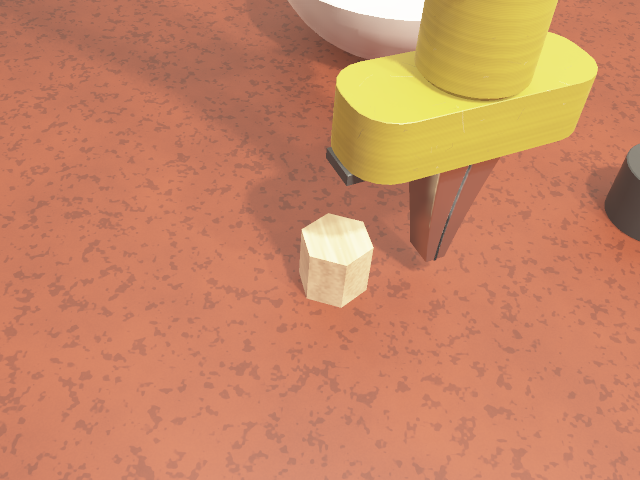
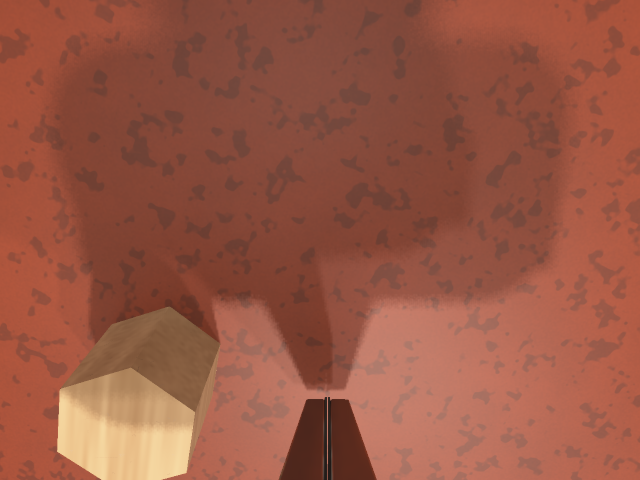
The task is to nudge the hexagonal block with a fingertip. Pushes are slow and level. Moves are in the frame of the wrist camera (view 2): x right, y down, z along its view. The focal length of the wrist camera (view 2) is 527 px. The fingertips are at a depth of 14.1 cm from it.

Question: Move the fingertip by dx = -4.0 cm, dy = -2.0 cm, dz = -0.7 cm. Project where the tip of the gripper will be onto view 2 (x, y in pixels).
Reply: (168, 350)

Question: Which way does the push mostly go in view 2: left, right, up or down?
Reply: left

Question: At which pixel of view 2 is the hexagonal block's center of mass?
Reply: (146, 392)

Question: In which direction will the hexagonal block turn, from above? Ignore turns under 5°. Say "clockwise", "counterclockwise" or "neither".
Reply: counterclockwise
